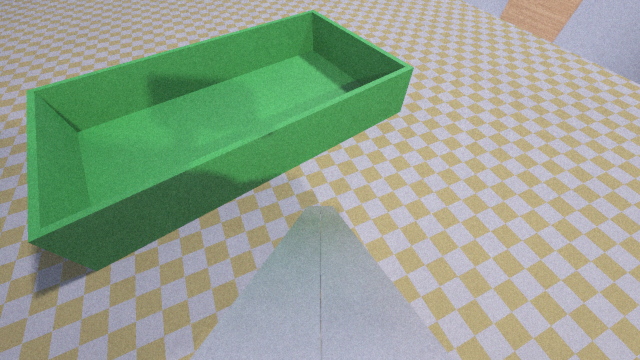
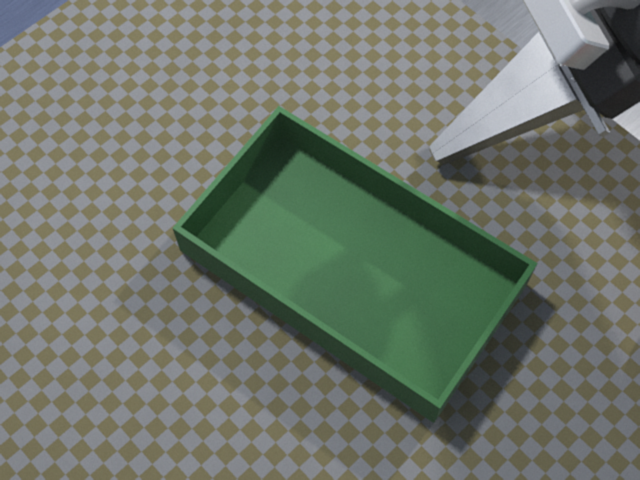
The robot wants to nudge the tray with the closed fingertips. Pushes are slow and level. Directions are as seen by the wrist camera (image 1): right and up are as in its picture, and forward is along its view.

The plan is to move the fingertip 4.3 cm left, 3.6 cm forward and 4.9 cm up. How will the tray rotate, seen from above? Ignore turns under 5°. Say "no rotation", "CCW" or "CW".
no rotation
